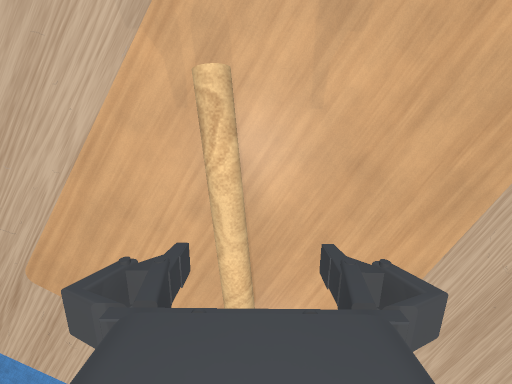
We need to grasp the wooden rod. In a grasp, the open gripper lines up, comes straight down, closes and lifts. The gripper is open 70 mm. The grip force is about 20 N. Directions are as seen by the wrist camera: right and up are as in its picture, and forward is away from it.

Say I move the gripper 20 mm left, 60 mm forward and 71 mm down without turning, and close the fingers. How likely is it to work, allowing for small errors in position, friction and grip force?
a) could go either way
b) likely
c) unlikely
a
